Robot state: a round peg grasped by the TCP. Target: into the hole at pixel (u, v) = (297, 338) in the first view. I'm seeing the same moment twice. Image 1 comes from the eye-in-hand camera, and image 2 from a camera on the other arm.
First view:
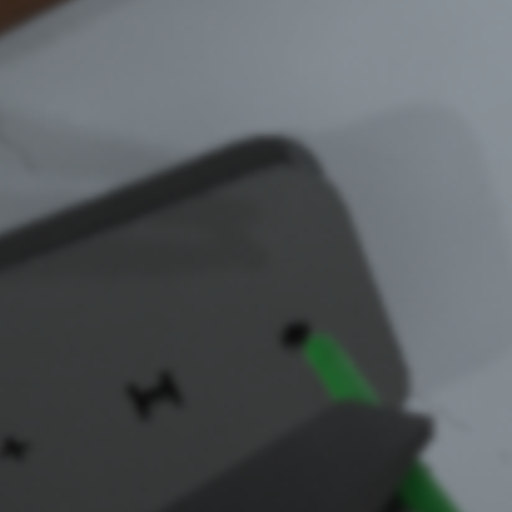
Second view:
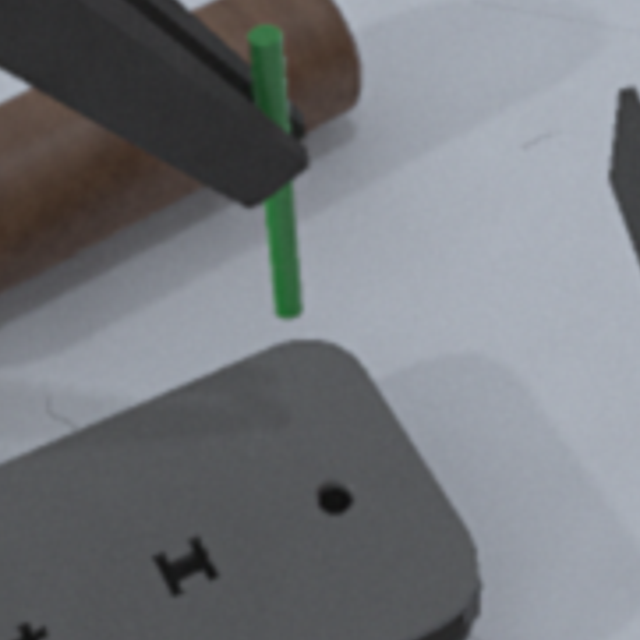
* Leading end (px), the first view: (321, 348)
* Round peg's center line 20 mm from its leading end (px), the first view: (364, 410)
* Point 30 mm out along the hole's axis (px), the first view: (350, 441)
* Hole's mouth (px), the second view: (335, 497)
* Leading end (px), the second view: (288, 309)
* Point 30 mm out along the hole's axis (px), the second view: (329, 387)
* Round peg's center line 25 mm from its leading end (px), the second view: (277, 184)
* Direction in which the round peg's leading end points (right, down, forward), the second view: [0.04, 0.76, 0.65]
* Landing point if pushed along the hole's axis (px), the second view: (297, 415)
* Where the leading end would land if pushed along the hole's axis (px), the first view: (273, 256)
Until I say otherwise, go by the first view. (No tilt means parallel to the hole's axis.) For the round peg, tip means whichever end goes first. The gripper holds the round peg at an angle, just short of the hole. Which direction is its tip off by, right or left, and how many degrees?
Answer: Left, 3.1 degrees
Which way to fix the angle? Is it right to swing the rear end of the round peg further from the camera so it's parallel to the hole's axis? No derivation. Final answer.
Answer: Yes
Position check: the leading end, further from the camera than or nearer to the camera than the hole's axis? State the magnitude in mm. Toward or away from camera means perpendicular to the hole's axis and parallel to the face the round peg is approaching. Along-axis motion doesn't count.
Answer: 16.2 mm nearer
